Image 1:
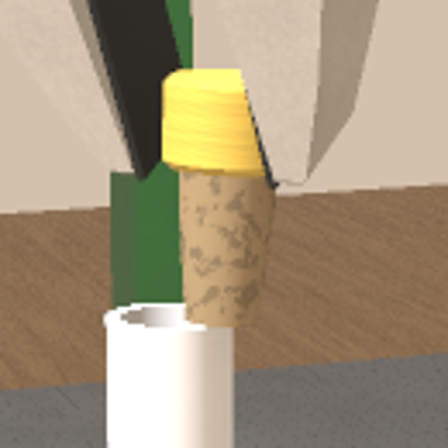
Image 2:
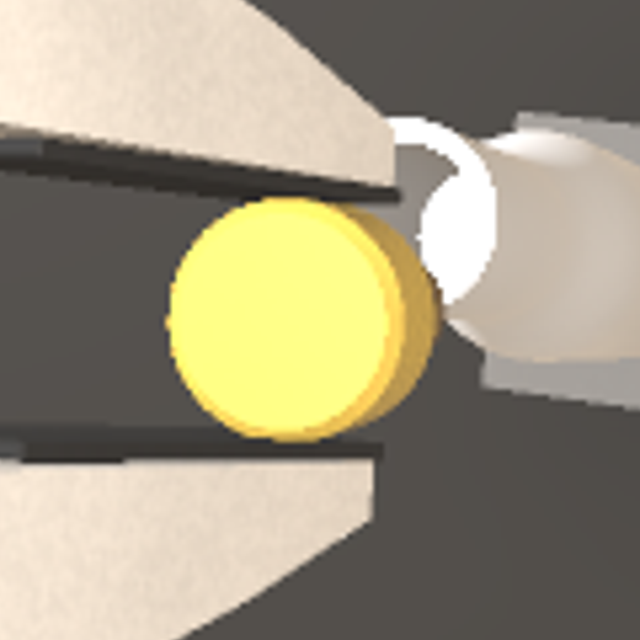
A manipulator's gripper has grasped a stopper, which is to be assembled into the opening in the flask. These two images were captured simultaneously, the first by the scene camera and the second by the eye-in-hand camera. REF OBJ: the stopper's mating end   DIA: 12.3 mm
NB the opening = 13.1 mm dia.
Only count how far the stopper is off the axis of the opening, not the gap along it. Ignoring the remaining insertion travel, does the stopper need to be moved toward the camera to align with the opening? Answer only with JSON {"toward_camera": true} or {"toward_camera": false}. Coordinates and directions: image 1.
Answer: {"toward_camera": false}
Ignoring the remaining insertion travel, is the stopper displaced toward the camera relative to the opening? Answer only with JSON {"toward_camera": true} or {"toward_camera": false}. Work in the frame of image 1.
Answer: {"toward_camera": true}
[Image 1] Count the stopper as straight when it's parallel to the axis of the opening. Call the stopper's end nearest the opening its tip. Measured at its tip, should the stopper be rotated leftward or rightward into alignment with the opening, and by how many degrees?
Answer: Rightward, 3°
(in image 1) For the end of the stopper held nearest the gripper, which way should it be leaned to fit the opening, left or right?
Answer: left
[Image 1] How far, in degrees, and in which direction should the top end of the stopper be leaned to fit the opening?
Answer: 3° to the left
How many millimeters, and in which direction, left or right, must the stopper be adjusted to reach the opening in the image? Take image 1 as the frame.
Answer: 6.8 mm, left
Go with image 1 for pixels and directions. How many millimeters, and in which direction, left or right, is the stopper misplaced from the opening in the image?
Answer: 6.8 mm, right
